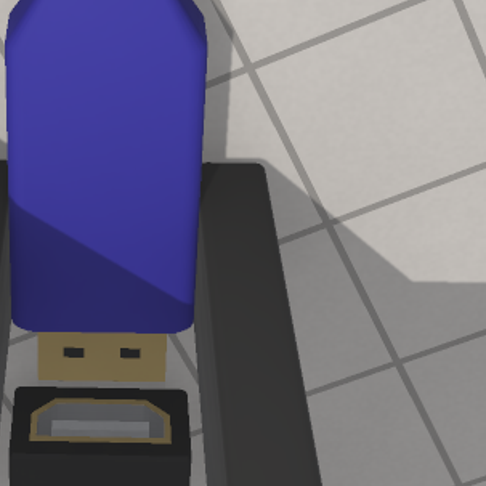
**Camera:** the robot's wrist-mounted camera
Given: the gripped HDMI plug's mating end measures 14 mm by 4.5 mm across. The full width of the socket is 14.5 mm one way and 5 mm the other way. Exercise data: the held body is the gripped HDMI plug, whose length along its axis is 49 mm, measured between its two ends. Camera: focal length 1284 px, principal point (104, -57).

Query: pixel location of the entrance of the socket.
(100, 420)
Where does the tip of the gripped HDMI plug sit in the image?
(101, 368)
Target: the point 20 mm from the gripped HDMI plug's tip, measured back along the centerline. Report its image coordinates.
(103, 222)
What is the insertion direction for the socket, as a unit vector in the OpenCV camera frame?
[-0.02, 0.90, 0.43]
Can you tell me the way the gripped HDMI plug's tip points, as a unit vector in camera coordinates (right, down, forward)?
[-0.01, 0.91, 0.42]
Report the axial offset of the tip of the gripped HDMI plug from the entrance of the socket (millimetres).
8.0 mm
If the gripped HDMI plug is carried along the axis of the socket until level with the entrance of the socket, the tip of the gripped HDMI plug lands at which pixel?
(100, 421)
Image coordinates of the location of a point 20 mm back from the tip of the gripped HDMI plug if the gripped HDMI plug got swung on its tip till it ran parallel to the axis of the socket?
(105, 222)
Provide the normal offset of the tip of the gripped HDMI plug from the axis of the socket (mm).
0.2 mm
